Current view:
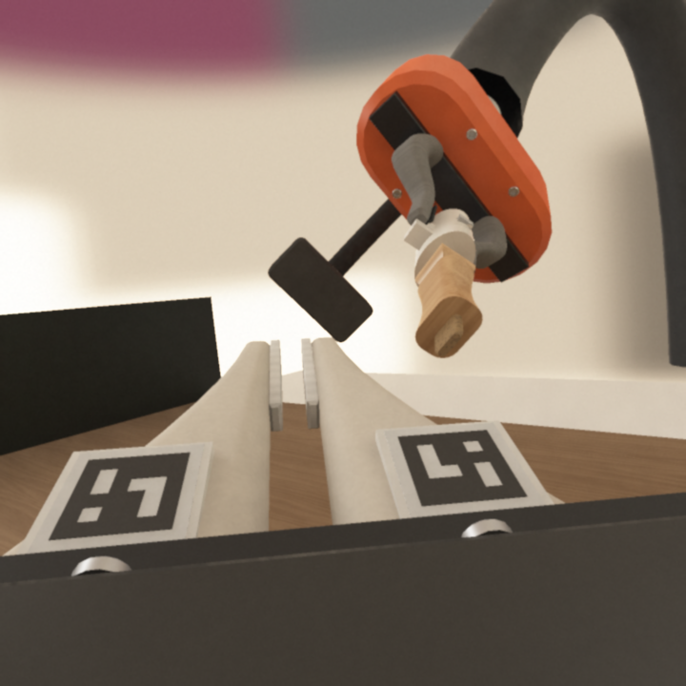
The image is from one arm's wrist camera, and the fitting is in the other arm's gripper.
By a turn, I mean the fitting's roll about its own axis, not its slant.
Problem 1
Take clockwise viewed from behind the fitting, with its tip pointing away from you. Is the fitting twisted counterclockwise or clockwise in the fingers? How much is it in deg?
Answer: Clockwise, 16°
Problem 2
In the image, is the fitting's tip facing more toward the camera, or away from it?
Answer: Toward
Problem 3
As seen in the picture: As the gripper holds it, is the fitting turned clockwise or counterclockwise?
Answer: Counterclockwise
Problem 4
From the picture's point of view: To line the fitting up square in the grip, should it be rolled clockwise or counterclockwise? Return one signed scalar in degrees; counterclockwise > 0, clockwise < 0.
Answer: -16
